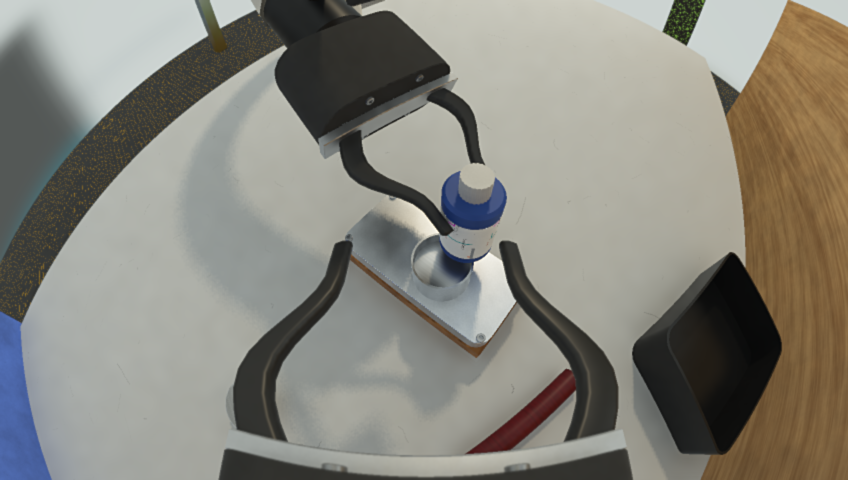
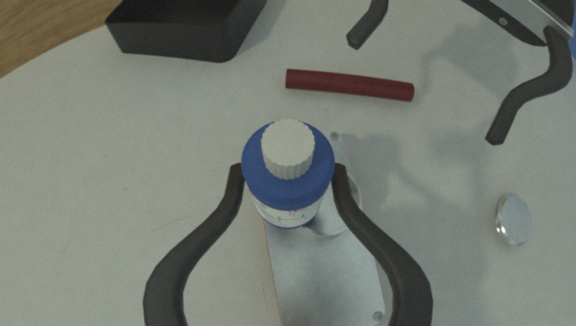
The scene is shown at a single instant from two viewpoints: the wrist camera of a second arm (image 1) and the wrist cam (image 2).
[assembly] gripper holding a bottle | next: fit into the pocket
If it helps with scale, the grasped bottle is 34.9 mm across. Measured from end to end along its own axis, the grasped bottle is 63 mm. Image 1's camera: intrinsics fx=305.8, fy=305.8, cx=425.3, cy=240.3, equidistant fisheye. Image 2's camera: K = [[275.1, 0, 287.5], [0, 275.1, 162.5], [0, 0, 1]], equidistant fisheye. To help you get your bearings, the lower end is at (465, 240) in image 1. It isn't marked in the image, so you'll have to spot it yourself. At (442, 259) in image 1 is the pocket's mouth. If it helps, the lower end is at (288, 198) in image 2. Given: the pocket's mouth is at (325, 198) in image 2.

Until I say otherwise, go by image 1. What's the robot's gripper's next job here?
Shift the bottle 13 mm left and 16 mm towards the camera. Then slide it straight in.
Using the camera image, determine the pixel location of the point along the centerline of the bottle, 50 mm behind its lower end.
(474, 192)
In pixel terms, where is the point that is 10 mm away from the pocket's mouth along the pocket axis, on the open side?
(443, 252)
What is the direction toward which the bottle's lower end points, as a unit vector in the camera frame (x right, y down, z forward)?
[0.02, 0.50, 0.87]
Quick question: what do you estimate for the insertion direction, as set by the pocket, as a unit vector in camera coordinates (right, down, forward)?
[0.02, 0.50, 0.87]
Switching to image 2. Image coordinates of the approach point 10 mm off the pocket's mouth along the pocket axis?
(328, 192)
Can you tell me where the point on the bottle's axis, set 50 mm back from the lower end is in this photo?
(288, 158)
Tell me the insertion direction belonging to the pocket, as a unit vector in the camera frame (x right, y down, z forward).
[0.00, 0.41, 0.91]
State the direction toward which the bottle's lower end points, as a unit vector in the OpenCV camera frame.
[0.00, 0.41, 0.91]
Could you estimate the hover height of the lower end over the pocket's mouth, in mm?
1 mm
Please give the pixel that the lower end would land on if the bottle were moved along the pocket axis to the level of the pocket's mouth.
(288, 198)
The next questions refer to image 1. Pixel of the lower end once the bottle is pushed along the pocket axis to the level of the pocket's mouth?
(465, 241)
